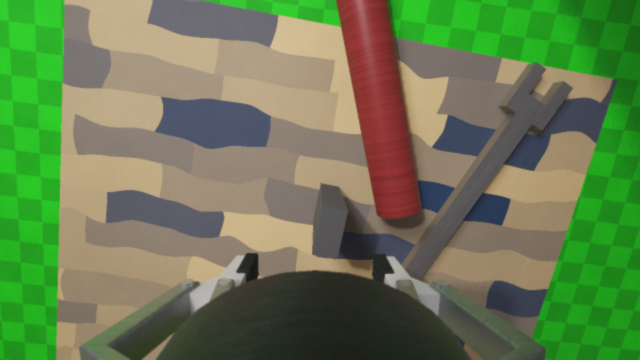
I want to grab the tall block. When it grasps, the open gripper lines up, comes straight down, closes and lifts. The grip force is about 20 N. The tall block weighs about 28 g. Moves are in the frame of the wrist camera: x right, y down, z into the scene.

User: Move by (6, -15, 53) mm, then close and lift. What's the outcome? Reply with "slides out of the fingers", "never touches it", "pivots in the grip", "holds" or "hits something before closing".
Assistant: holds

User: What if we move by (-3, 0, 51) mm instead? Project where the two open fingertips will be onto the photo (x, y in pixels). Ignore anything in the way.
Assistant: (269, 243) and (354, 243)

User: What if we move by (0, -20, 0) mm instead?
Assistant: (258, 224) and (372, 225)

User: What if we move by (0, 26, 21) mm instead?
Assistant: (266, 299) and (366, 299)
